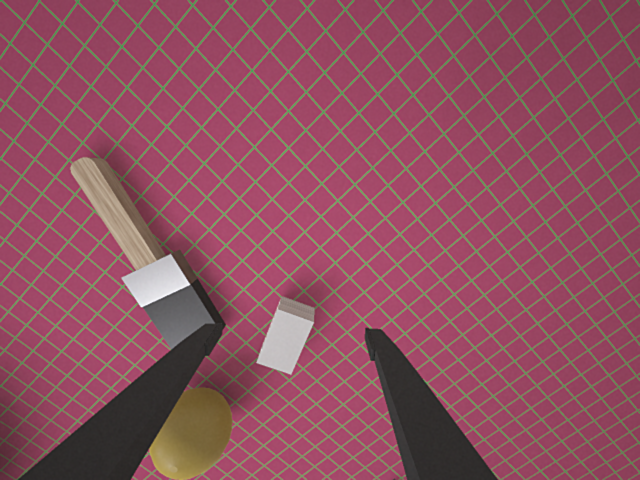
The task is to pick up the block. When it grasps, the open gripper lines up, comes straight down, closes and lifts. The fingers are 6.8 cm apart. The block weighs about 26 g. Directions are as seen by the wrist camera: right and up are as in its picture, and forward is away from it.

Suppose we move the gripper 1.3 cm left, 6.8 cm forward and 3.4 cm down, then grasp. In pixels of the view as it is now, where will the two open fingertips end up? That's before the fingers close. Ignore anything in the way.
[238, 343] and [331, 346]

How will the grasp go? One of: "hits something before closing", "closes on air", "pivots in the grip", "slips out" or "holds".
closes on air

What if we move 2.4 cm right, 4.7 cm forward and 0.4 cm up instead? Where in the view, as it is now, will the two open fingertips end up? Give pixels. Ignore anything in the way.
[285, 299] and [389, 302]

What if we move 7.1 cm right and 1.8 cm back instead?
[378, 342] and [543, 347]
